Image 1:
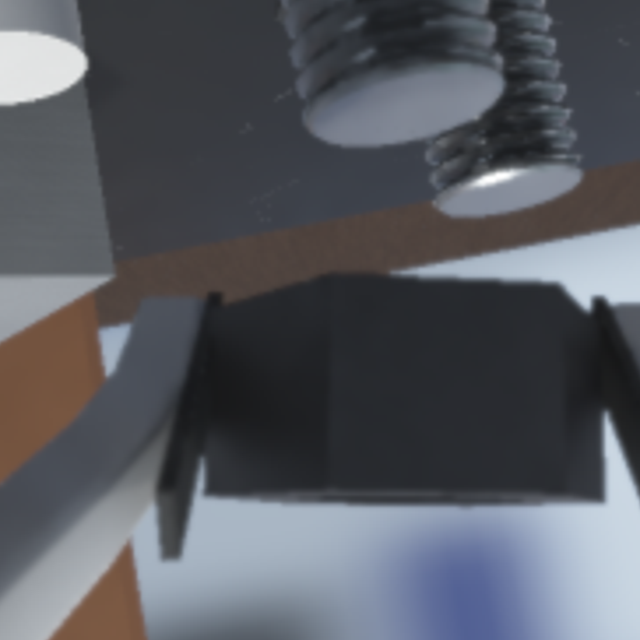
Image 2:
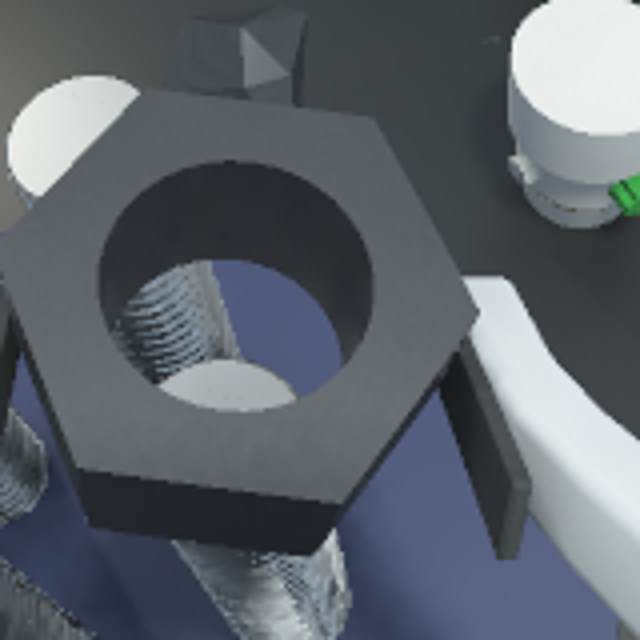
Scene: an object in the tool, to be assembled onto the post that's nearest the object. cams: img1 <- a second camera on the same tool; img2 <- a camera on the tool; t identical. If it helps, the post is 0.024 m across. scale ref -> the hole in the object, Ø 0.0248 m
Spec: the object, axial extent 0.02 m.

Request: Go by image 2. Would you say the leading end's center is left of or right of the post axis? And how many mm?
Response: right, 3.8 mm
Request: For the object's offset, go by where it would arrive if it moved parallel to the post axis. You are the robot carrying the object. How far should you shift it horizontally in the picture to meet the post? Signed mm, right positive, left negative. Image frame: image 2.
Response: -3.8 mm
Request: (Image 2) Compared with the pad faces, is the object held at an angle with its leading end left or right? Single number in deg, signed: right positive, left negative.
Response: 0
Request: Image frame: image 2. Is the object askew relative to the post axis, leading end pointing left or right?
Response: left
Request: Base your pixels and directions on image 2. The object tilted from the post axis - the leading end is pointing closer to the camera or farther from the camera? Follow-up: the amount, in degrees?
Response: farther, 5 degrees
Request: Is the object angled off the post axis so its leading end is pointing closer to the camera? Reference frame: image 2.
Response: no
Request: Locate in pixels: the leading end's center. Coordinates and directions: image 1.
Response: [409, 315]
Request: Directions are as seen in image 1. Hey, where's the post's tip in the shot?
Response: [406, 111]
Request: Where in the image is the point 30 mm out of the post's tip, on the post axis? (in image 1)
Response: [457, 366]
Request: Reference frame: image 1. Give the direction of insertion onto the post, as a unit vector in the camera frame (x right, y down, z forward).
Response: [-0.18, -0.97, 0.14]
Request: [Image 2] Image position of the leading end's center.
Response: [224, 365]
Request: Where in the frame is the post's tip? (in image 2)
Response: [218, 441]
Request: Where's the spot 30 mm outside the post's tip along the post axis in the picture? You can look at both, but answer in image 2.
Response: [174, 339]
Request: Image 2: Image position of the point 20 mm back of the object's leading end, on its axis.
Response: [236, 281]
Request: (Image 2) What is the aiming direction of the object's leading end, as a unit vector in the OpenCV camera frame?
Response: [0.00, 0.41, 0.91]
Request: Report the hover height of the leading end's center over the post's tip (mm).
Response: 23.5 mm
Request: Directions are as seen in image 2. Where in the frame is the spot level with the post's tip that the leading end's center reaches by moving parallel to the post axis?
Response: [252, 442]
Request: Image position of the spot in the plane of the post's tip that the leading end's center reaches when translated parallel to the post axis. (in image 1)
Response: [370, 116]
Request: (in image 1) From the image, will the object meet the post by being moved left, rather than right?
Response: No
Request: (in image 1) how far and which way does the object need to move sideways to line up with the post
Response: 4.1 mm right
